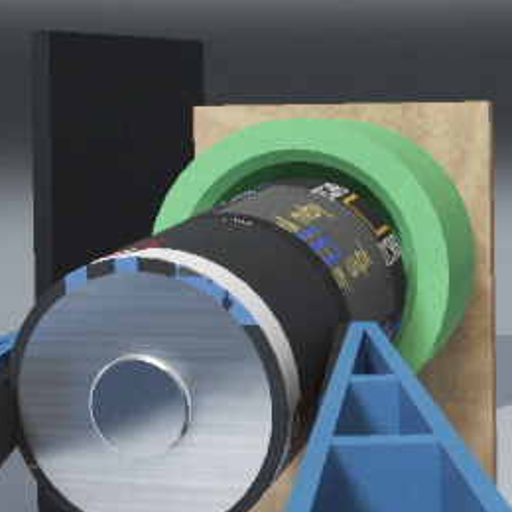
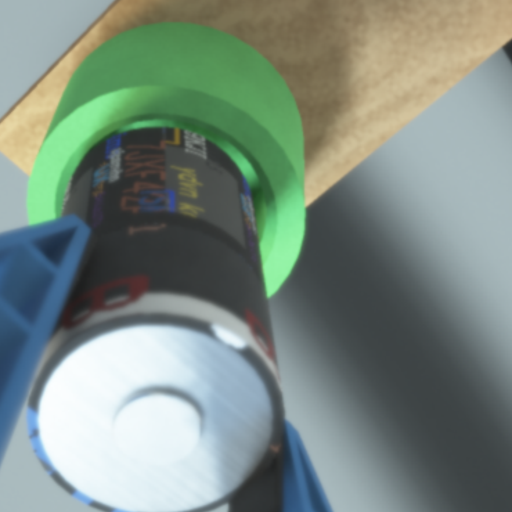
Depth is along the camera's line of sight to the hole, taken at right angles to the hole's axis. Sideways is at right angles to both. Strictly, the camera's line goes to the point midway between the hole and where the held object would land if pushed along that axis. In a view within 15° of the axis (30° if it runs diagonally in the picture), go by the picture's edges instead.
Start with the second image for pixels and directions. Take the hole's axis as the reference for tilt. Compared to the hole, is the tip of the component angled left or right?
Left.
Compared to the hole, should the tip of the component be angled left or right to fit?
Right.
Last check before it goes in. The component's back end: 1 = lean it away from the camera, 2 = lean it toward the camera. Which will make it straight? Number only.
1
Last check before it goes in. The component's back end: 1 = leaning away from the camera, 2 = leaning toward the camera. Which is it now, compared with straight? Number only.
2
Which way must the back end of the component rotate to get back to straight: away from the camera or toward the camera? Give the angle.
Away from the camera, 4°
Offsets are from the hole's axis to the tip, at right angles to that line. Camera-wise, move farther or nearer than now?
Farther
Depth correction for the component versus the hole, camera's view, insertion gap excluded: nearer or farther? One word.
farther
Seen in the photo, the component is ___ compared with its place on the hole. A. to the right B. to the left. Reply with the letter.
B
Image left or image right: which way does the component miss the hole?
Image left
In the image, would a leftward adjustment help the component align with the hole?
No
